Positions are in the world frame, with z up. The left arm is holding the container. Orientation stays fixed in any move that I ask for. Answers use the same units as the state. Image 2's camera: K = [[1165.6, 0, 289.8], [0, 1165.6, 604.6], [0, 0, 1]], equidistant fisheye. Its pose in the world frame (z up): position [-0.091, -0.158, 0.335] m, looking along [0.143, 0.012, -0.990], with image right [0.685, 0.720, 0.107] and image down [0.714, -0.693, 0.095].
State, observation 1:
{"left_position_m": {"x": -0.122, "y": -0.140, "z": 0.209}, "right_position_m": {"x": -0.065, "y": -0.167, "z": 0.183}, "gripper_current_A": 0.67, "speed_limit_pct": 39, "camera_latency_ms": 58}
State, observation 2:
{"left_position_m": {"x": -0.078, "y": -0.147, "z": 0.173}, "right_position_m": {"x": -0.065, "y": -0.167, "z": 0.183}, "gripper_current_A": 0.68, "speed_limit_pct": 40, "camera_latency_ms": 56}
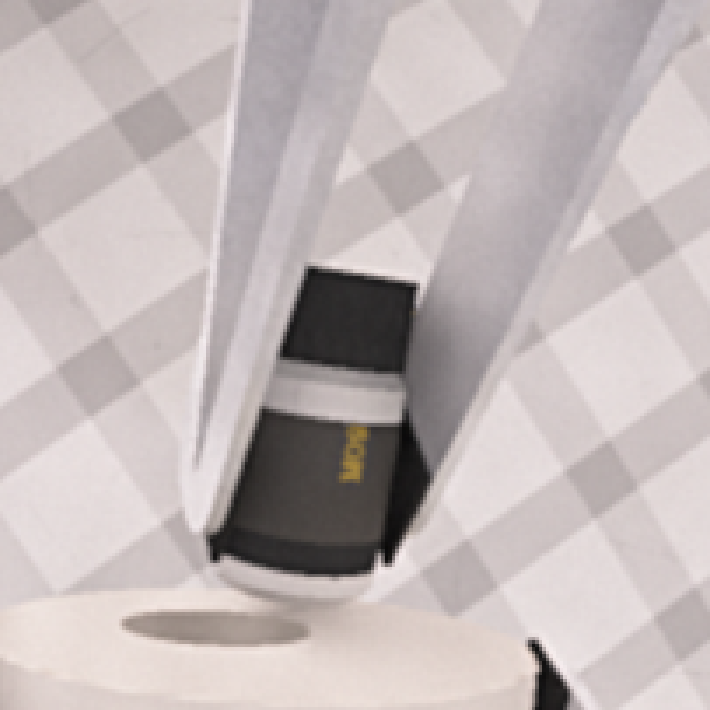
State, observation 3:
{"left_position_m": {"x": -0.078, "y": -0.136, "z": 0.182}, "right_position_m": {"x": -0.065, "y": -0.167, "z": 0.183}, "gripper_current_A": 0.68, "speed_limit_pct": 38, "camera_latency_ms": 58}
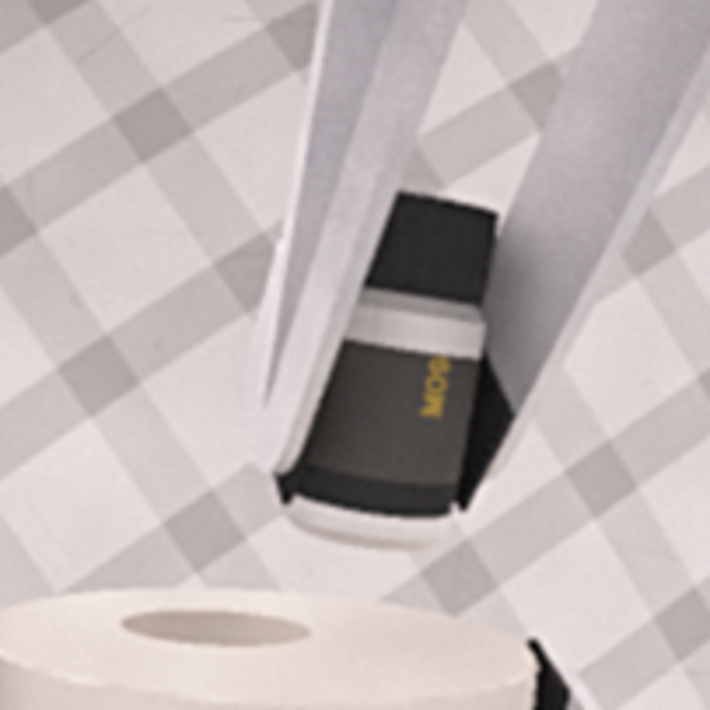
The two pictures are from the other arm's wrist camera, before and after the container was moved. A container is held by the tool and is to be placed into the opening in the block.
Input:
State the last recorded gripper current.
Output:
0.68 A
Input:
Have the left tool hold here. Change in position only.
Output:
{"x": 0.000, "y": 0.000, "z": 0.000}
